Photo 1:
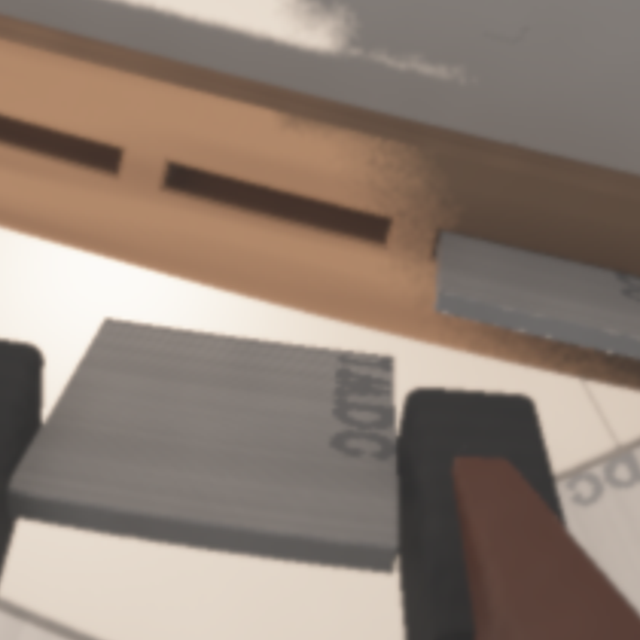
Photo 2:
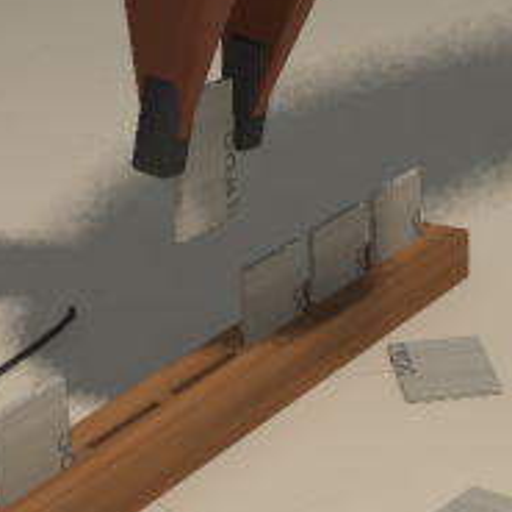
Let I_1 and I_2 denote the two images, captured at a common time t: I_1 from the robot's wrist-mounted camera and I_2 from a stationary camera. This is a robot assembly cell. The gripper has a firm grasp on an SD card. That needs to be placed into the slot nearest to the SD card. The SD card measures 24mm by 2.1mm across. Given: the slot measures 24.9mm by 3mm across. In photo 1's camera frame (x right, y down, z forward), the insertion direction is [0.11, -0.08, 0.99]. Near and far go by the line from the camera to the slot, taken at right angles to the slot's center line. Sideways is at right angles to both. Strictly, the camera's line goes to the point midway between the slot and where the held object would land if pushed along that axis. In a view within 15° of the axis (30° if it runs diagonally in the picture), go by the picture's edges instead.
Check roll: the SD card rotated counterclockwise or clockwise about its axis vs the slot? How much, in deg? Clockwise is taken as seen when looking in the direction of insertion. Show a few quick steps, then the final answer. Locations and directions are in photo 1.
Across its leading end, its midline runs from (104, 327) to (392, 366)
Matched to the slot, that would run from (106, 312) to (389, 381)
So it's rolled about 6° counterclockwise
So: Counterclockwise, 6 degrees

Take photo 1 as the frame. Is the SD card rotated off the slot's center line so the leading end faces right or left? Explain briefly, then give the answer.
Leading end at (247, 348)
30 mm back along its center line: (202, 521)
If it were straight, that would be at (175, 512)
The difference has a component of 27.6 px right
At about 16.22 px/mm, that's 27.6 / 16.22 = 1.7 mm
Its back end leans asin(1.7 / 30) = 3° that way, so its leading end points left
So: Left

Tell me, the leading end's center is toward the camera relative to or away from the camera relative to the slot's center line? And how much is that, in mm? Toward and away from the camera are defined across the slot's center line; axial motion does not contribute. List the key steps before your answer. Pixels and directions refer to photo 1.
Photo 1: leading end at (247, 348), slot at (276, 204)
Photo 2: leading end at (207, 226), slot at (203, 372)
Let g be the gap along the axis, d the offset away from photo 1's camera, and s the offset to the right in photo 1
s ≈ 3.4 mm
In photo 1 it looks 11.7 mm out along the axis: 0.28 g + 0.96 d - 0.04 s = 11.7
In photo 2 it looks 32.9 mm out along the axis: 0.91 g - 0.32 d + 0.27 s = 32.9
Solving: g = 35.8 mm, d = 1.9 mm
So: Away, 1.9 mm

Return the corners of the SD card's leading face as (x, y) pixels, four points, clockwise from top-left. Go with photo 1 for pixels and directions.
(105, 315), (394, 355), (390, 378), (103, 338)

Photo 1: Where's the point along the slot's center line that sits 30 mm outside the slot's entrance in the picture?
(231, 289)

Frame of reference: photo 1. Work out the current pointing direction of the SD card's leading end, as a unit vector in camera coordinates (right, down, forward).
[0.05, -0.09, 0.99]

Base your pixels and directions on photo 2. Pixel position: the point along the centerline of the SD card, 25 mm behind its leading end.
(202, 119)

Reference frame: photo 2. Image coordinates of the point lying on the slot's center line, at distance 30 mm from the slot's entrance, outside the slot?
(192, 253)

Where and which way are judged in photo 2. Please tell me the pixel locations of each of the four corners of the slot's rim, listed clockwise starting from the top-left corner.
(166, 391), (228, 351), (239, 353), (176, 394)

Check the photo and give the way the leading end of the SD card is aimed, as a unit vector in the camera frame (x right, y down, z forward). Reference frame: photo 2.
[0.00, 0.92, 0.39]

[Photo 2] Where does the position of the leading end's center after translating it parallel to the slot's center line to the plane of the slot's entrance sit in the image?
(219, 369)

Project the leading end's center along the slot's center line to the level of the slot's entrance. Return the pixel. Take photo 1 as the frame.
(297, 233)

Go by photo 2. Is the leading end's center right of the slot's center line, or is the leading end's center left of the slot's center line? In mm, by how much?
Right, 3.8 mm
